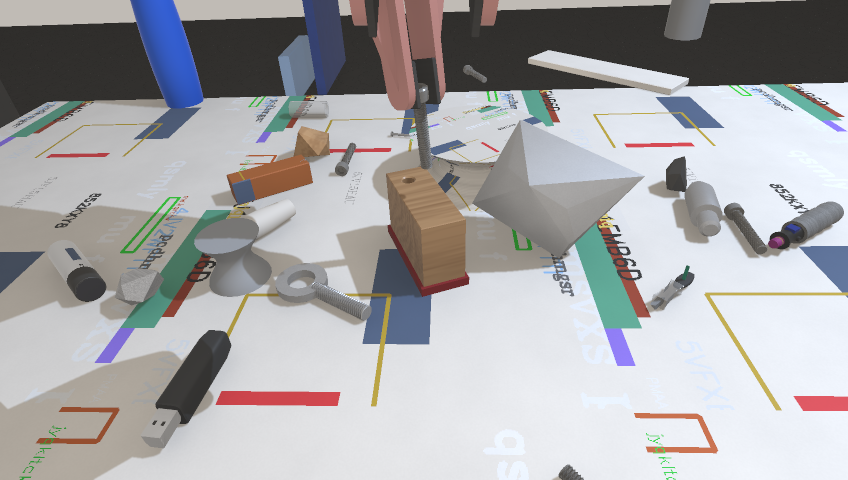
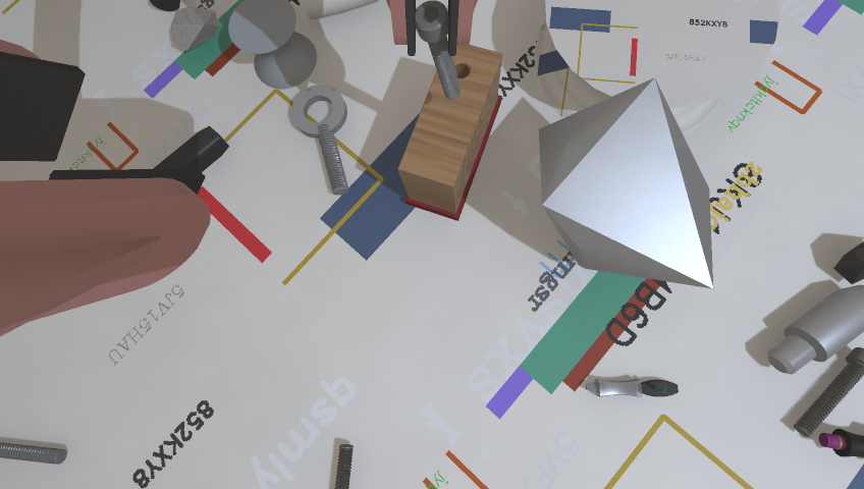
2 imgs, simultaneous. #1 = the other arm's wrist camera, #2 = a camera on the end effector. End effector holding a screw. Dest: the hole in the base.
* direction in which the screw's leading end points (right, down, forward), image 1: [0.10, 0.74, 0.66]
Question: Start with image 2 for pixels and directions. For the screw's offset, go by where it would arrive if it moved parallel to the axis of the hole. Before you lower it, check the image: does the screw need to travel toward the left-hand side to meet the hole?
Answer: No
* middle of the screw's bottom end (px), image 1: (426, 166)
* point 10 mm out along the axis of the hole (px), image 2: (460, 54)
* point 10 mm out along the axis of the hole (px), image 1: (407, 163)
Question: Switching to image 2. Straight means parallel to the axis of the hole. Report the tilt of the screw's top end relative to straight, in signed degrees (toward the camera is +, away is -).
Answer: +2°
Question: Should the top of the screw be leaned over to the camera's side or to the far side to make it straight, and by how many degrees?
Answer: To the far side, 2 degrees.
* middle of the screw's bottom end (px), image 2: (452, 92)
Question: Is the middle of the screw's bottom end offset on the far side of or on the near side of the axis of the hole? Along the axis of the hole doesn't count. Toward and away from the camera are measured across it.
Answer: near side
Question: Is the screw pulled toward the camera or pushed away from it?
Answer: pulled
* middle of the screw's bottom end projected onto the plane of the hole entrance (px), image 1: (427, 195)
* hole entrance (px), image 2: (461, 69)
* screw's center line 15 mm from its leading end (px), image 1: (423, 139)
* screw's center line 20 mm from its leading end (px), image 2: (443, 60)
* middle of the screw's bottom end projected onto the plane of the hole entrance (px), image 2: (454, 115)
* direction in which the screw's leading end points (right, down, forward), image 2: [0.19, 0.19, 0.96]
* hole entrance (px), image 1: (408, 179)
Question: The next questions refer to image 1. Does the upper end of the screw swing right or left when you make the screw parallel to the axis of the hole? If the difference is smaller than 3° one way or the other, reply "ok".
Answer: right
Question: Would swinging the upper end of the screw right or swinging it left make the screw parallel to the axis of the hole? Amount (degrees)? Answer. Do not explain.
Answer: 4° right
